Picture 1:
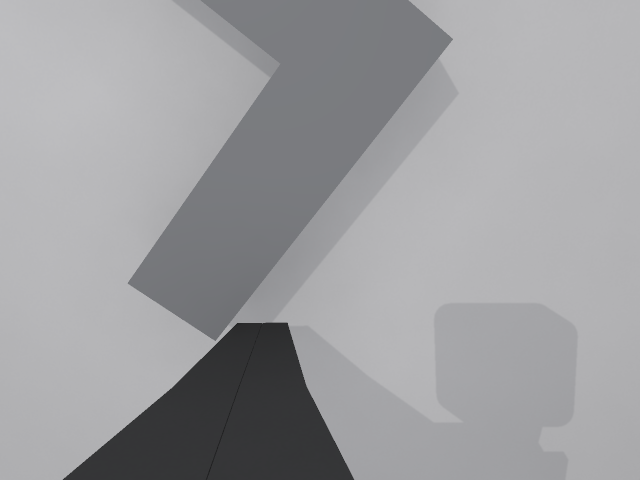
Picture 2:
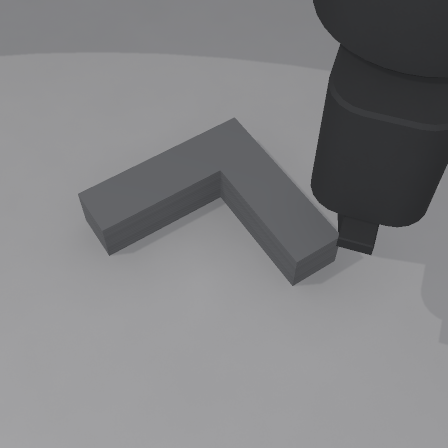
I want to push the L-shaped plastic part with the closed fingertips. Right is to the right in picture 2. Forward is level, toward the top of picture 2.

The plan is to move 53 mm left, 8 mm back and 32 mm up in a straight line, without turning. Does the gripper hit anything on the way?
Yes.
